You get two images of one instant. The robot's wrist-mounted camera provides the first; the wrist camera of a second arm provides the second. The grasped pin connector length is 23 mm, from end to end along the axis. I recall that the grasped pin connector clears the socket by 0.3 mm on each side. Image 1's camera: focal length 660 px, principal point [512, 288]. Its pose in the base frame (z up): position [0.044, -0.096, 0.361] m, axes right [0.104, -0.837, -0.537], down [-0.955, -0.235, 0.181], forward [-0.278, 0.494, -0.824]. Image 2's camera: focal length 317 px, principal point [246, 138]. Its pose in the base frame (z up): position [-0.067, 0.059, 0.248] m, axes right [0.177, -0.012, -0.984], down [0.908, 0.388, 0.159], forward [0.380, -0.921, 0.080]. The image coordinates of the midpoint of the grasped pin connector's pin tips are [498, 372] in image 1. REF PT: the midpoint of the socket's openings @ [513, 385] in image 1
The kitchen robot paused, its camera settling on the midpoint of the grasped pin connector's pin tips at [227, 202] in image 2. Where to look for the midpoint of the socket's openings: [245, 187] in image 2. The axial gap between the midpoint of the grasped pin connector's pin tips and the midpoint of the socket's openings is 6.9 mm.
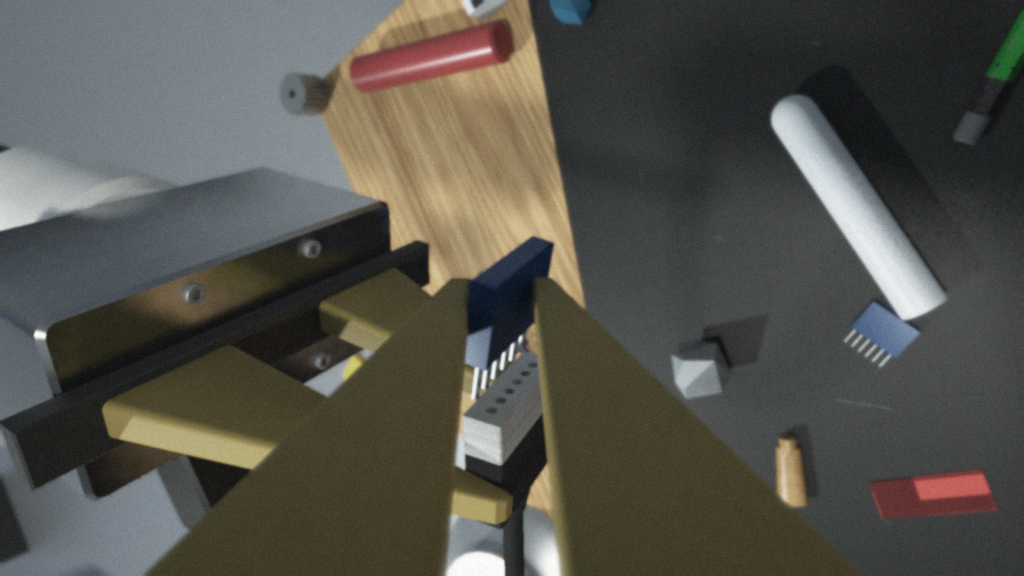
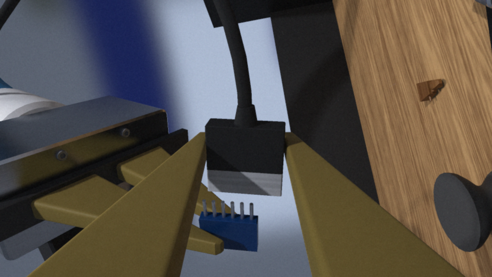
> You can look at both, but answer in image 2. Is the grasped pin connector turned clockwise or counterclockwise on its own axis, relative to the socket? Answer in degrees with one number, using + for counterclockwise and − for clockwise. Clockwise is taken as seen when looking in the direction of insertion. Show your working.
Across its leading end, its midline runs from [202, 200] to [252, 204]
Matched to the socket, that would run from [202, 200] to [252, 204]
So it's rolled about 0°
So: 0

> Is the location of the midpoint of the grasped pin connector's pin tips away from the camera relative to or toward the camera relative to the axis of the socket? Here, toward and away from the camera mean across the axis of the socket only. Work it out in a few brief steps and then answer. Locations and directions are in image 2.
Image 2: leading end at [227, 202], socket at [245, 187]
Image 1: leading end at [498, 372], socket at [513, 385]
Let g be the gap along the axis, d the offset away from image 2's camera, and s the offset to the right in image 2
s ≈ -6.5 mm
In image 2 it looks 5.2 mm out along the axis: 0.85 g - 0.52 d - 0.02 s = 5.2
In image 1 it looks -2.6 mm across the axis (right is positive): 0.82 d + 0.58 s = -2.6
Solving: g = 6.8 mm, d = 1.4 mm
So: away

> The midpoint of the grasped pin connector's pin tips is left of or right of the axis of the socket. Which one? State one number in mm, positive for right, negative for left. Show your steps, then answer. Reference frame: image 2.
Leading end at [227, 202], socket at [245, 187]
Gap along the axis ≈ 6.9 mm
Pushed straight in, it lands at [227, 185]
Its miss has a component of 18.3 px left
Scale that way ≈ 2.83 px/mm
Offset = 18.3 / 2.83 = 6.5 mm
So: -6.5

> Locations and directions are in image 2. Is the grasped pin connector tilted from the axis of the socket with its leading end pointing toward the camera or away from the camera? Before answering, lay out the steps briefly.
Leading end at [227, 202]
20 mm back along its center line: [230, 240]
If it were straight, that would be at [228, 245]
The difference has a component of 4.8 px away from the camera
At about 1.77 px/mm, that's 4.8 / 1.77 = 2.7 mm
Its tail end leans asin(2.7 / 20) = 8° that way, so its leading end points toward the camera
So: toward

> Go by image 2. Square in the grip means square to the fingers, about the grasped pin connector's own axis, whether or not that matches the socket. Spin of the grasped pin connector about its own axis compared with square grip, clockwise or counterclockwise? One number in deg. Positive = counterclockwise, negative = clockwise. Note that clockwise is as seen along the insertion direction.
-27
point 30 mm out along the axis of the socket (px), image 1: [514, 239]
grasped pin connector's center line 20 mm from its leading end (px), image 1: [513, 273]
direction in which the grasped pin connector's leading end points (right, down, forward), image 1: [-0.13, 0.87, 0.47]
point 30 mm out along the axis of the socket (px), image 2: [245, 254]
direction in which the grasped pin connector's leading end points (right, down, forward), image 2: [-0.02, -0.86, -0.51]
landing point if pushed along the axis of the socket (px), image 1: [499, 404]

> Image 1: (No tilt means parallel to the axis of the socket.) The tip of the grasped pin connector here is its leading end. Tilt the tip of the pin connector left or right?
Right

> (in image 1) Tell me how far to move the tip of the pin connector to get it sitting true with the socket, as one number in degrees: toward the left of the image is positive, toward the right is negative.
-7°
